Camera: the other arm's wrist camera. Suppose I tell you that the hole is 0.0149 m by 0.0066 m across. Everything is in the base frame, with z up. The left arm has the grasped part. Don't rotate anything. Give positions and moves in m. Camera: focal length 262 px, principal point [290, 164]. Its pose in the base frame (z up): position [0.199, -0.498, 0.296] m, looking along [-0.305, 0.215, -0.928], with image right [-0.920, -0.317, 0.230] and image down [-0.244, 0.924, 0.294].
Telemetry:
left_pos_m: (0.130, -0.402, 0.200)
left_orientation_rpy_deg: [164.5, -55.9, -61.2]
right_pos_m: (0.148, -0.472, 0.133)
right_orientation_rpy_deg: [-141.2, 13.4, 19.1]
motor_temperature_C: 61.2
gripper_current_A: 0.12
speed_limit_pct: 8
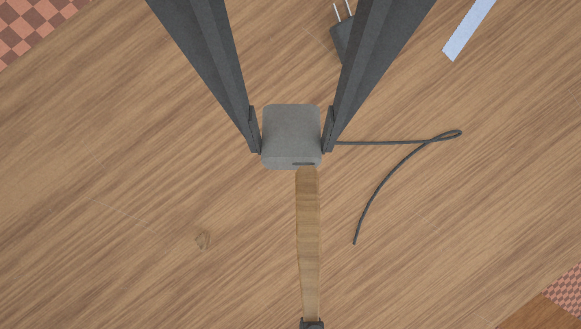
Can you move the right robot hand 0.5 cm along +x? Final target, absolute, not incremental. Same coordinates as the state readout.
(0.153, -0.472, 0.133)
